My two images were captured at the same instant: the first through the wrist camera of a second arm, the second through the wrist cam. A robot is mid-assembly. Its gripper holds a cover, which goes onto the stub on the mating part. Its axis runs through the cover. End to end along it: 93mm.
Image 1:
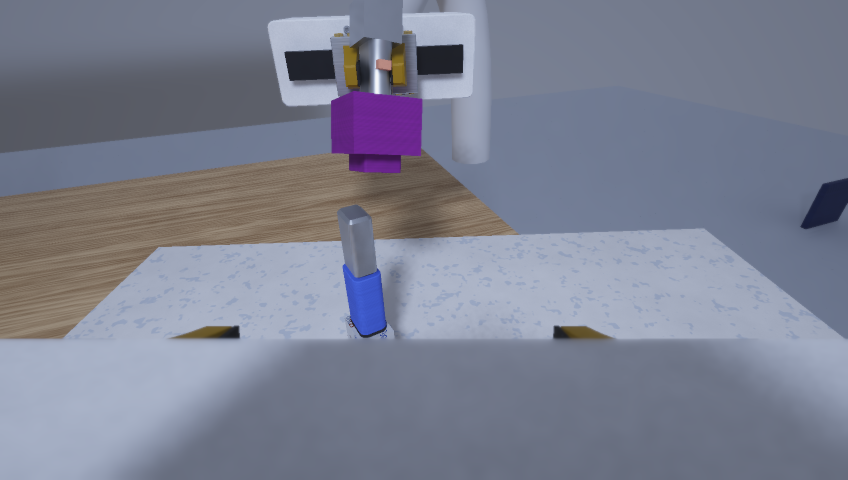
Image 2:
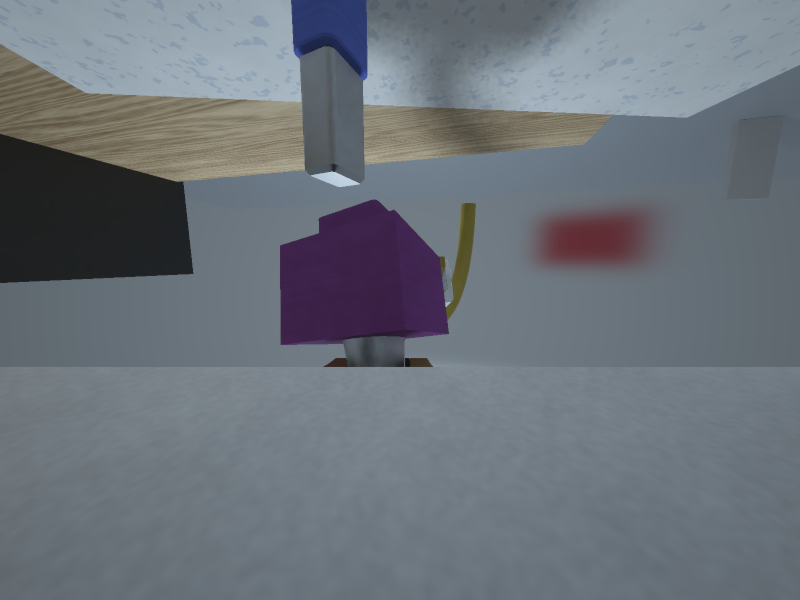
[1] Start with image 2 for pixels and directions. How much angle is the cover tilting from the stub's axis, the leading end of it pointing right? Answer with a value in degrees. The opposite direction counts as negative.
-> -2
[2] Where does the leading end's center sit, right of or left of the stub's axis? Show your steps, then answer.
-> Leading end at (368, 226), stub at (336, 180)
Gap along the axis ≈ 19.5 mm
Pushed straight on, it lands at (367, 169)
Its miss has a component of 30.9 px right
Scale that way ≈ 2.69 px/mm
Offset = 30.9 / 2.69 = 11.5 mm
Final answer: Right
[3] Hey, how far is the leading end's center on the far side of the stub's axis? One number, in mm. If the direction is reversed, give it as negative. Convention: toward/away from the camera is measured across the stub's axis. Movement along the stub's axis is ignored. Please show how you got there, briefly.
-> Image 2: leading end at (368, 226), stub at (336, 180)
Image 1: leading end at (374, 171), stub at (353, 211)
Let g be the gap along the axis, d the offset away from image 2's camera, and s the offset to the right in image 2
s ≈ 11.5 mm
In image 2 it looks 14.8 mm out along the axis: 0.96 g + 0.27 d - 0.01 s = 14.8
In image 1 it looks 22.3 mm out along the axis: 0.9 g - 0.42 d - 0.13 s = 22.3
Solving: g = 19.6 mm, d = -14.6 mm
Final answer: -14.6
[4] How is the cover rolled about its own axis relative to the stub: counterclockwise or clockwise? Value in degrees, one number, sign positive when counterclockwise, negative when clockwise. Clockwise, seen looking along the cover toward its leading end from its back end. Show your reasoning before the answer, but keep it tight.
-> Across its leading end, its midline runs from (342, 233) to (396, 217)
Matched to the stub, that would run from (343, 234) to (395, 217)
So it's rolled about 2° clockwise
Final answer: -2
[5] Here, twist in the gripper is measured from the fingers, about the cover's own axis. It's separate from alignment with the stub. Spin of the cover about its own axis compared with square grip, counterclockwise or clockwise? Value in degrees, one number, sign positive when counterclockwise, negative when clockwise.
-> +24
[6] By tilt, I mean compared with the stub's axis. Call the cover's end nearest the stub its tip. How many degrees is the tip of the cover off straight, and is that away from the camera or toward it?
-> 20°, away from the camera
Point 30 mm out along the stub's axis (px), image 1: (347, 163)
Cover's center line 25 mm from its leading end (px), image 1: (374, 128)
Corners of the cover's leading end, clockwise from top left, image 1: (348, 170), (382, 171), (401, 173), (364, 172)
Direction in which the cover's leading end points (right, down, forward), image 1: [-0.03, 0.98, 0.20]
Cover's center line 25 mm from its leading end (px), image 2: (372, 292)
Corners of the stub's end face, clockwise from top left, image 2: (309, 175), (333, 171), (360, 184), (339, 187)
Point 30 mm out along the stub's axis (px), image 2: (338, 255)
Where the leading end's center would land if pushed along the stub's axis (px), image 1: (377, 201)
